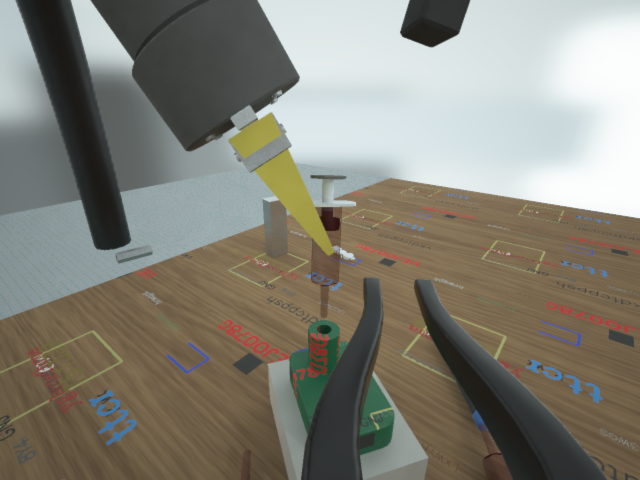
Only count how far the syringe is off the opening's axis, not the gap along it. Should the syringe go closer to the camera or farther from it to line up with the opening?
Closer

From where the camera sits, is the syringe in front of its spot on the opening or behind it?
behind

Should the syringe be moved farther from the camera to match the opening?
No

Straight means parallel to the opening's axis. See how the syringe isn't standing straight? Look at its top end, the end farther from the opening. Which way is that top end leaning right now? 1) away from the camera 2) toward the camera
1

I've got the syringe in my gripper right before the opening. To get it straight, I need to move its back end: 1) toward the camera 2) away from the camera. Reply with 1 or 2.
1
